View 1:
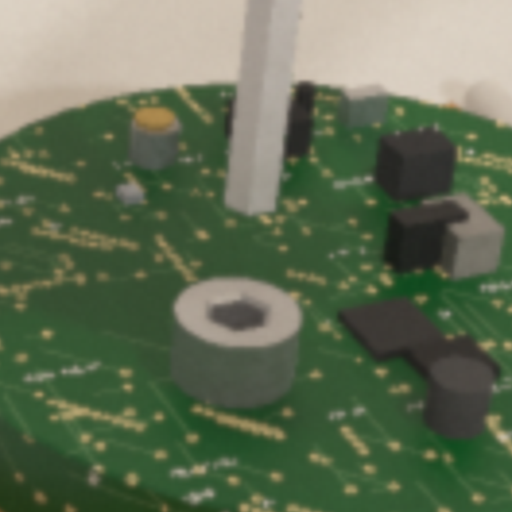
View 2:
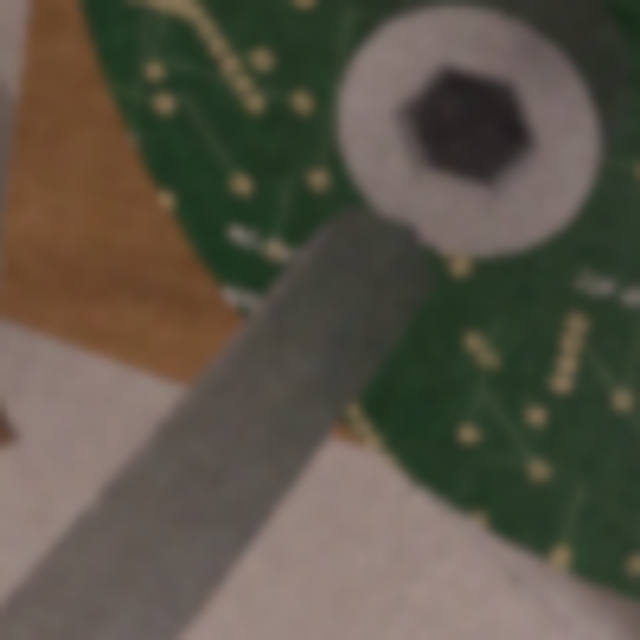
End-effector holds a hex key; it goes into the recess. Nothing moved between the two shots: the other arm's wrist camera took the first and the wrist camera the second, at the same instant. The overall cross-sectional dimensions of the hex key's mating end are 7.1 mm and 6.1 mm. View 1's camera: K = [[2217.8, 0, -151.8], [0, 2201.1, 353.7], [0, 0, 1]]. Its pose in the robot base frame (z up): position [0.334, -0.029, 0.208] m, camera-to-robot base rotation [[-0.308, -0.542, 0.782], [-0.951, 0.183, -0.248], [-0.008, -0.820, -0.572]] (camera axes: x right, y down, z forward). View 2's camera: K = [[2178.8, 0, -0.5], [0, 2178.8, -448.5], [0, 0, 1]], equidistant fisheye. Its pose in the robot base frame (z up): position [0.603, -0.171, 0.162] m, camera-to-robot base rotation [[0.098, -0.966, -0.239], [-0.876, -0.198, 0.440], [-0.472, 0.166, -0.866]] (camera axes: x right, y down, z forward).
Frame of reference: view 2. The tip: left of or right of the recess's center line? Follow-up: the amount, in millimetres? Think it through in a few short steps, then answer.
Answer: Tip at [375, 258], recess at [466, 133]
Gap along the axis ≈ 16.4 mm
Pushed straight in, it lands at [466, 133]
Its miss has a component of 0.5 px right
Scale that way ≈ 16.5 px/mm
Offset = 0.5 / 16.5 = 0.0 mm
So: 0.0 mm
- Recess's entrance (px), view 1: [238, 312]
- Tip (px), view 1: [250, 202]
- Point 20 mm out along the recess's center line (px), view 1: [253, 177]
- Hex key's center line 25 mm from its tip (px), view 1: [271, 25]
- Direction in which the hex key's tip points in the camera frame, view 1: [0.01, 0.79, 0.61]
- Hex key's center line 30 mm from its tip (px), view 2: [114, 593]
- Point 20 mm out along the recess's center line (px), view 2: [351, 289]
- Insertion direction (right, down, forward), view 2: [0.47, -0.17, 0.87]
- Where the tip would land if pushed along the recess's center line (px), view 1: [238, 311]
